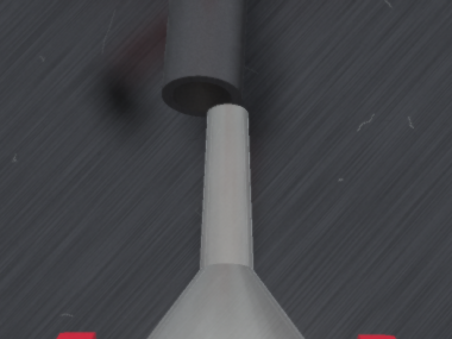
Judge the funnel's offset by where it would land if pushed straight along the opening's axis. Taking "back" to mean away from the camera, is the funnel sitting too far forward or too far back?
too far forward
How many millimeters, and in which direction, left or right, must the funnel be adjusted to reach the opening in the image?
5.1 mm, left
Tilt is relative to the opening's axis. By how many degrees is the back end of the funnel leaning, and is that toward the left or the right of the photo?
3°, toward the right.
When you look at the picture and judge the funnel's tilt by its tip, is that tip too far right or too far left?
The tip is too far left.
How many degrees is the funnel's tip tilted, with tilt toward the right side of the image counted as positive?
-3°
